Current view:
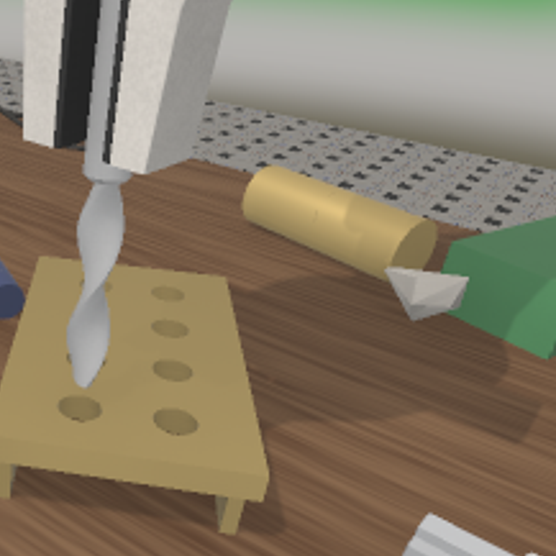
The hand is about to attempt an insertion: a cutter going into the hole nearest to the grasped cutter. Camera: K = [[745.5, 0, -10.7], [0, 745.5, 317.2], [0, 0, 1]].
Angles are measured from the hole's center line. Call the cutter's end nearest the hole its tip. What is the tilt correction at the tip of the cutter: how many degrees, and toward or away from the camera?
4° away from the camera

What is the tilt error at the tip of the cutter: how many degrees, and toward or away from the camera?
4° toward the camera

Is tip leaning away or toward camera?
toward

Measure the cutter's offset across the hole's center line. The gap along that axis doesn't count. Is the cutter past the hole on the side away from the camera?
Yes
